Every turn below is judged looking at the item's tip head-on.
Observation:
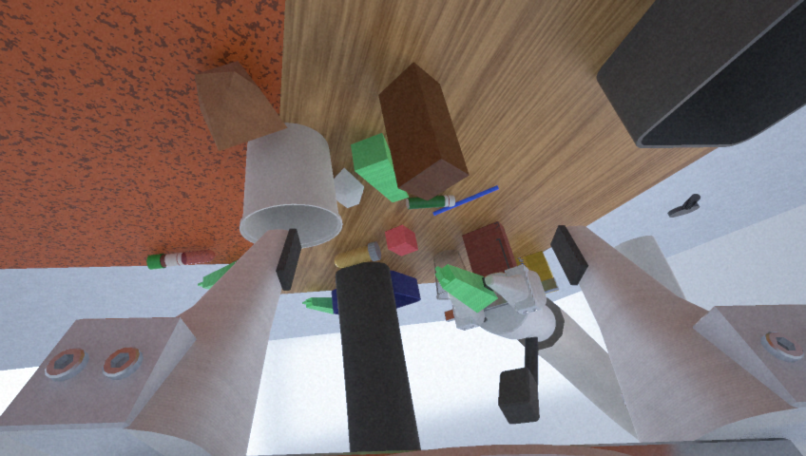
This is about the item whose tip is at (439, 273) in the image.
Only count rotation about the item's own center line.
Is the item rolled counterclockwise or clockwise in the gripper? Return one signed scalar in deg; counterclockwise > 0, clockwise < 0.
18

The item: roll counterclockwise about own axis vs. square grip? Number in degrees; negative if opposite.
18
